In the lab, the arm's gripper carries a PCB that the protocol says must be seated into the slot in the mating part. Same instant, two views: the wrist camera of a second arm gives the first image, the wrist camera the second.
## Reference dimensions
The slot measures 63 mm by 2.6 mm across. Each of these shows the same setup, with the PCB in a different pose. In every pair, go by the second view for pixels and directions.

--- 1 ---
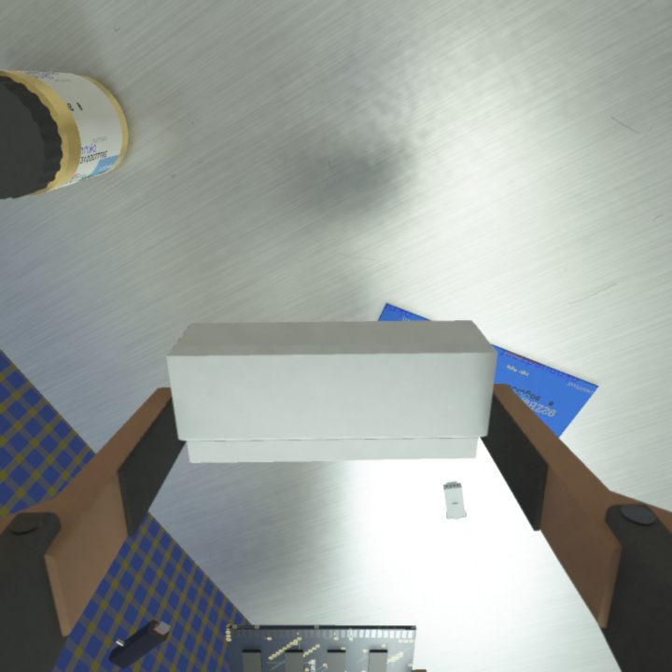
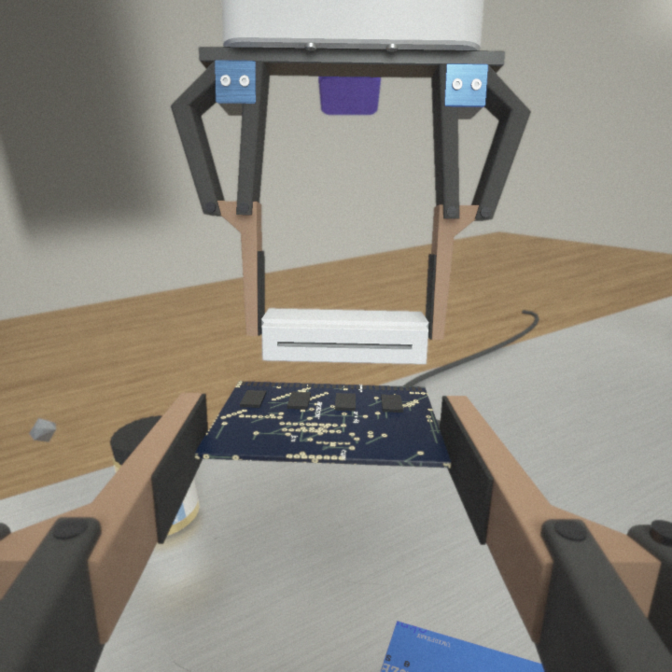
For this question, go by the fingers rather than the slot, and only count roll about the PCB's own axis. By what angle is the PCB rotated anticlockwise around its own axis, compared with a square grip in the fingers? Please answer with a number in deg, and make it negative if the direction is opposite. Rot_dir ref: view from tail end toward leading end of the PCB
0
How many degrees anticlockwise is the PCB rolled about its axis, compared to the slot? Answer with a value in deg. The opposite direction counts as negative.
0
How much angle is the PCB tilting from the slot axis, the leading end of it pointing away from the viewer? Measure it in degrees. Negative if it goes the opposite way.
-1
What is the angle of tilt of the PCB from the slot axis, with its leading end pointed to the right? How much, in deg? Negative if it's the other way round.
1
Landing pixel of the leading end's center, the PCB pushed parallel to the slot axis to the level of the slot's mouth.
(335, 333)
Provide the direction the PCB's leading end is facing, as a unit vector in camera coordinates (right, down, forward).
[0.04, -0.29, 0.96]

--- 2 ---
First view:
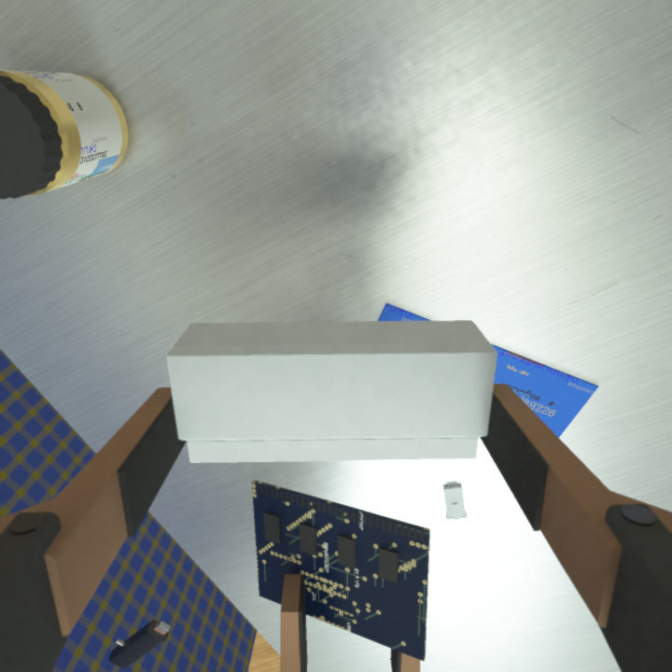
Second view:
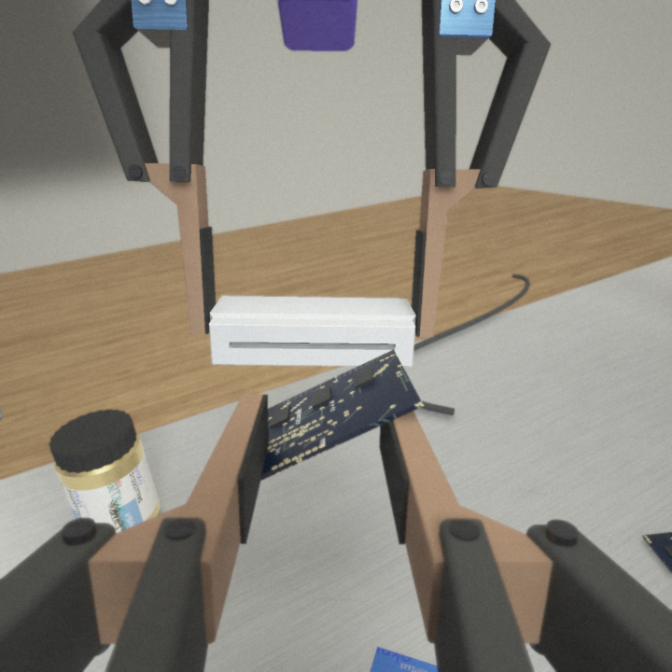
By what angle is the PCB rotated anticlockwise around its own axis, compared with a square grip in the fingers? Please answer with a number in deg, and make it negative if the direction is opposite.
27
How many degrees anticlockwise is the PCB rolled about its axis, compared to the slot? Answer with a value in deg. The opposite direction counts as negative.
27
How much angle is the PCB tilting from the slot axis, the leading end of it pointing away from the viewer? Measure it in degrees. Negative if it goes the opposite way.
7
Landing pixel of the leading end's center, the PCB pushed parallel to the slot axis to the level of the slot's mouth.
(312, 359)
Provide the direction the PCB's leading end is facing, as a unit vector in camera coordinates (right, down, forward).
[-0.02, -0.23, 0.97]

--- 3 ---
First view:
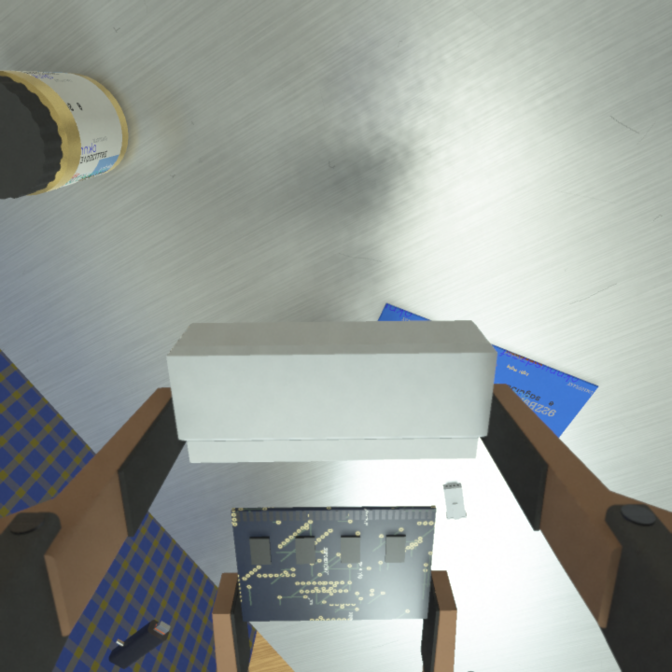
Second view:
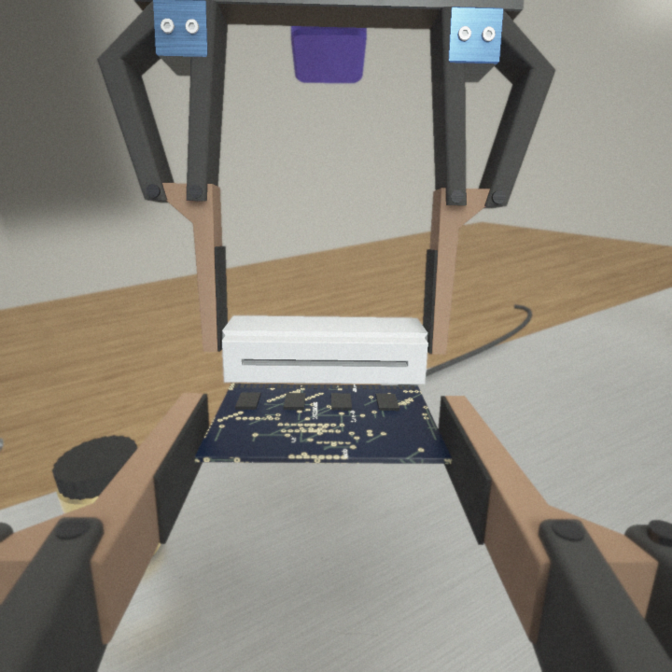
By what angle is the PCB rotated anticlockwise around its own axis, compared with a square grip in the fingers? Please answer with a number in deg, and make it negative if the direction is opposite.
0
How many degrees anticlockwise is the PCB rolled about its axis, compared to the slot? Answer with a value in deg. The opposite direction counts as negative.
0
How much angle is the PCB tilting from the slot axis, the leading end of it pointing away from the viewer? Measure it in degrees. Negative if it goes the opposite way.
0
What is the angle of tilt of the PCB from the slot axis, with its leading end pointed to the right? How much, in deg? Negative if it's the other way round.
0
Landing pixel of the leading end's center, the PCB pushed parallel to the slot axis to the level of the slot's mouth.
(325, 363)
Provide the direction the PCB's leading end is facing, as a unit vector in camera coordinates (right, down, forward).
[-0.02, -0.28, 0.96]

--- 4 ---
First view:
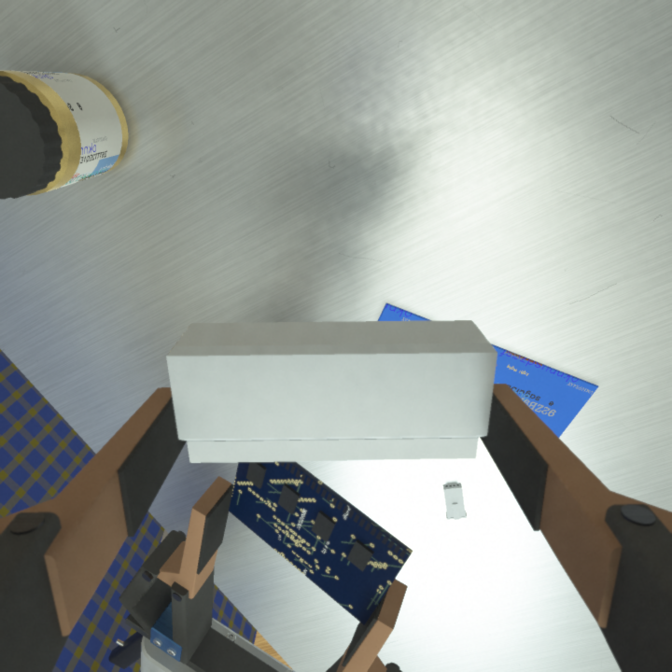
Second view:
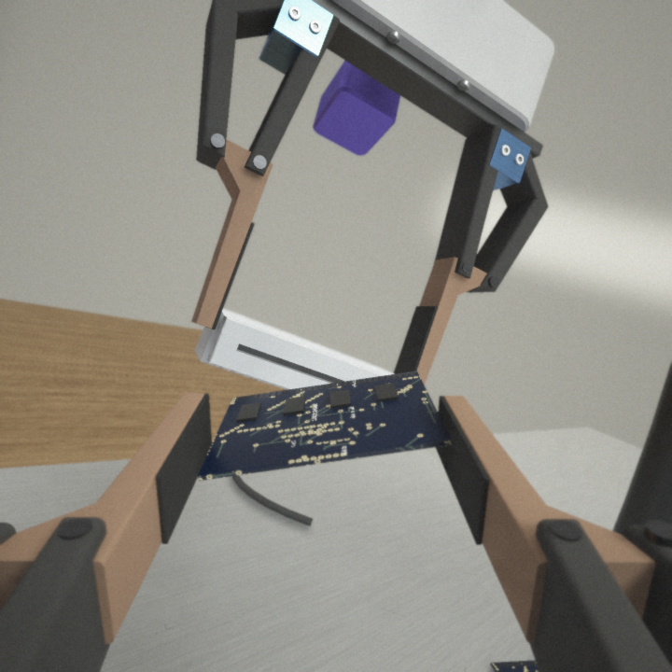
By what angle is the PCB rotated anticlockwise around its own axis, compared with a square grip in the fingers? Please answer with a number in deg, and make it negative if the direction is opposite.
10
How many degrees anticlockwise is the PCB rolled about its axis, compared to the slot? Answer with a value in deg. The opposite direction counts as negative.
33
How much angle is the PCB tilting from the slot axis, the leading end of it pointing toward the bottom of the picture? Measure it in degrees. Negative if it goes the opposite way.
-8
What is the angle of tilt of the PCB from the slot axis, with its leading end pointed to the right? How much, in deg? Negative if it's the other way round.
19
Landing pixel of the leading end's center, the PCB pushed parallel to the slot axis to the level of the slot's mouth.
(310, 376)
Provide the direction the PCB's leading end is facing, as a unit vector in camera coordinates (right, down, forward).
[-0.02, -0.28, 0.96]
